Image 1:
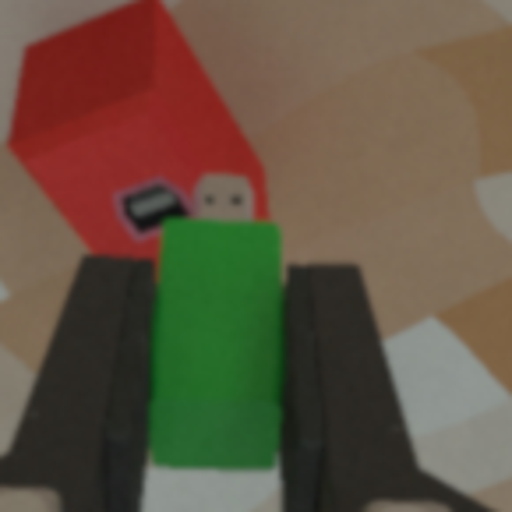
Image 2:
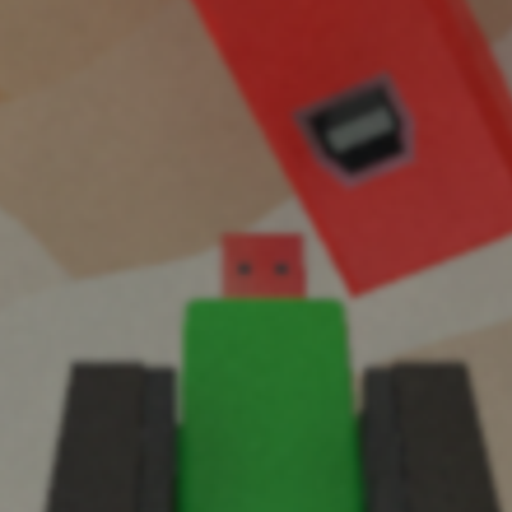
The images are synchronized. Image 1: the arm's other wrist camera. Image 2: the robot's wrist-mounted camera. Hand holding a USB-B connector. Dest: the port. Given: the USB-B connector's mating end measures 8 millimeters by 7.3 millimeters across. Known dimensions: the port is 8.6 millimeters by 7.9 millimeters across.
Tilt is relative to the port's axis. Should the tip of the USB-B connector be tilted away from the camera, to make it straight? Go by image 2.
Yes
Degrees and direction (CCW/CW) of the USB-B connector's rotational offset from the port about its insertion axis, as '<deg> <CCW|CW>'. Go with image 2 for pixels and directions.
27 CW
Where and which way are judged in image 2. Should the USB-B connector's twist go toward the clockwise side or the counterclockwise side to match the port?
counterclockwise
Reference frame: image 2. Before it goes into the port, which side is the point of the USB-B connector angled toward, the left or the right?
It's angled toward the left.
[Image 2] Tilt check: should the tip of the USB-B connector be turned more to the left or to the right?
right
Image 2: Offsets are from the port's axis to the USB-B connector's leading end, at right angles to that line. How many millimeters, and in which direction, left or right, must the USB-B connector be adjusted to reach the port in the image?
9.6 mm, right
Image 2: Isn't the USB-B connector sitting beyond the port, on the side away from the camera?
Yes
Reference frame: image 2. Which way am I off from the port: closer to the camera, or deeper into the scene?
Deeper into the scene.
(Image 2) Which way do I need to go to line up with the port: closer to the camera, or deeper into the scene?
Closer to the camera.
